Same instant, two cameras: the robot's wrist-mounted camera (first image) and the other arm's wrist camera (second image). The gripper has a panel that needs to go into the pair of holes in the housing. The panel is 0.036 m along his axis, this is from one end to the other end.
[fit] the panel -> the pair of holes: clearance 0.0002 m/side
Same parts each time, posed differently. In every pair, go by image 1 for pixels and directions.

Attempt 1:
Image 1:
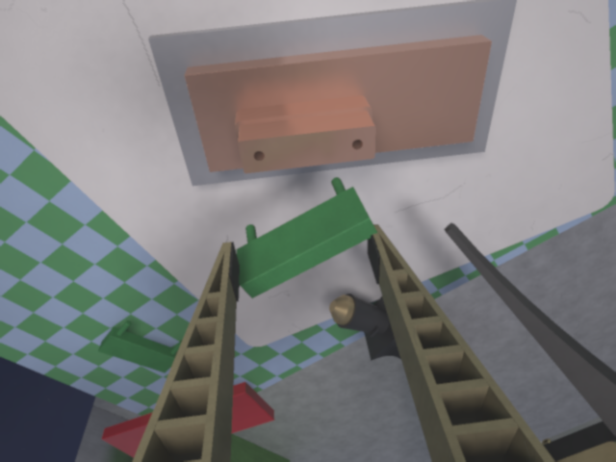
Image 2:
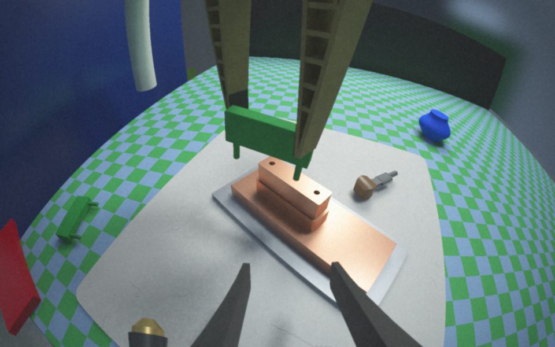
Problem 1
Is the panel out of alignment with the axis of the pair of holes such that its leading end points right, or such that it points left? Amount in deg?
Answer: 5.6 degrees left
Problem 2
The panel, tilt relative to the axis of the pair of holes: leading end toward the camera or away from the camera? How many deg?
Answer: 0.1 degrees away
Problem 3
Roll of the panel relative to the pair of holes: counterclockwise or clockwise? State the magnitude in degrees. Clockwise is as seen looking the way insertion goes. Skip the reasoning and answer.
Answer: 22.5 degrees counterclockwise
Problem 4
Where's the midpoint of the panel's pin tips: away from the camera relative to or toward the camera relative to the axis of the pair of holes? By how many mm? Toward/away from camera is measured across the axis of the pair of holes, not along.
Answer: 17.7 mm away
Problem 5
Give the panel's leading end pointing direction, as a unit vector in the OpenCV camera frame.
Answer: [-0.19, -0.60, 0.77]
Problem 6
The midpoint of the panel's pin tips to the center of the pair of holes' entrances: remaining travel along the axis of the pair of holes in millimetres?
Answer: 12.7 mm

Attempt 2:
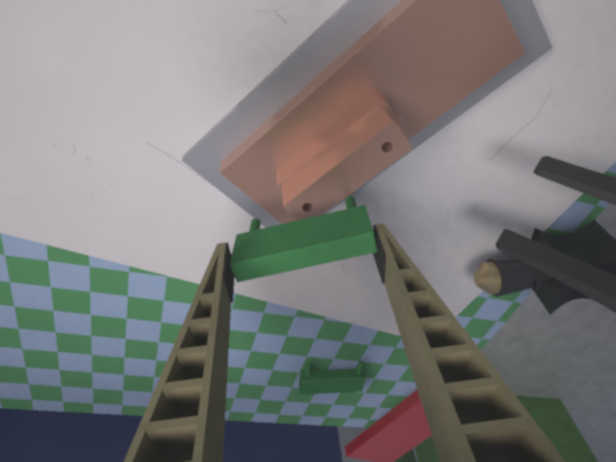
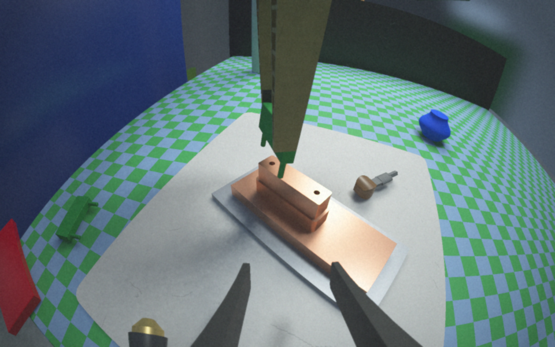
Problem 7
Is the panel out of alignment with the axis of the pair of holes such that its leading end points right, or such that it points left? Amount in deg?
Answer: 2.6 degrees right
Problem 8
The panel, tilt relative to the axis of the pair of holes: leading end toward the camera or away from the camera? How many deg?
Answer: 8.7 degrees away
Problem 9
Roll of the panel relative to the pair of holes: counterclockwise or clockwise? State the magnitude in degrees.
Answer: 26.7 degrees clockwise
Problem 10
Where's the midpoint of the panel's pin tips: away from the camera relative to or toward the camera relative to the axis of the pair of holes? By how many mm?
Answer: 10.7 mm away
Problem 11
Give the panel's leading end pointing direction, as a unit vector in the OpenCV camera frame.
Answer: [-0.02, -0.51, 0.86]
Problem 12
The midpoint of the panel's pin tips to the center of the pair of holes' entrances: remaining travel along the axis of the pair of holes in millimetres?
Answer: 1.2 mm

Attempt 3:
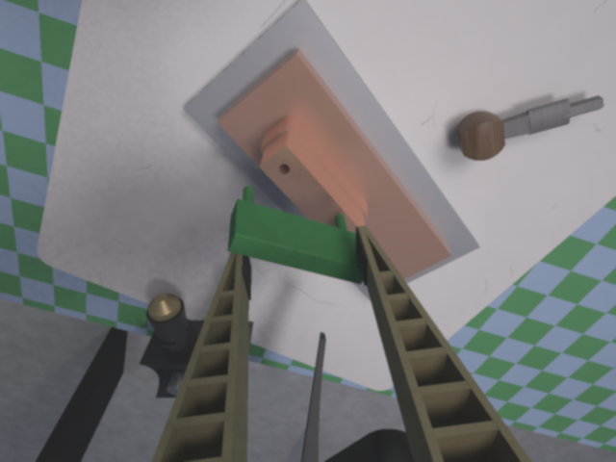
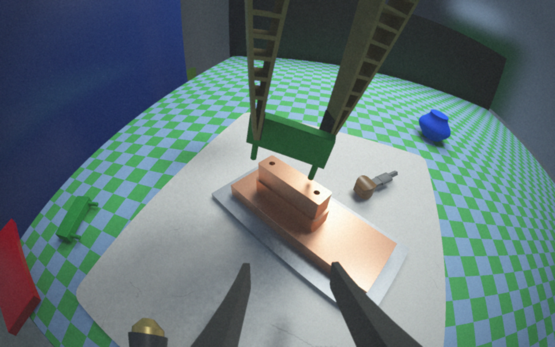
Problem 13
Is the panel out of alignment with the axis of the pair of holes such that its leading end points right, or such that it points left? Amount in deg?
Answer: 8.9 degrees left
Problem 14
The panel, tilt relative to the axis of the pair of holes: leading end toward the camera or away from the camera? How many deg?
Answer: 2.0 degrees toward
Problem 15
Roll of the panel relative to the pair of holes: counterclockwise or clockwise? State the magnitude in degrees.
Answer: 27.5 degrees counterclockwise
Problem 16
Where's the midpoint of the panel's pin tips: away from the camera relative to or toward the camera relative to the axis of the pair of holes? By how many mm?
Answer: 2.1 mm toward
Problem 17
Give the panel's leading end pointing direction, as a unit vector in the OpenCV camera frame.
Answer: [-0.09, -0.62, 0.78]
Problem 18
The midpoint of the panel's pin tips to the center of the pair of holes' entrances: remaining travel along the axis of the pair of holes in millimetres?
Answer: 5.7 mm
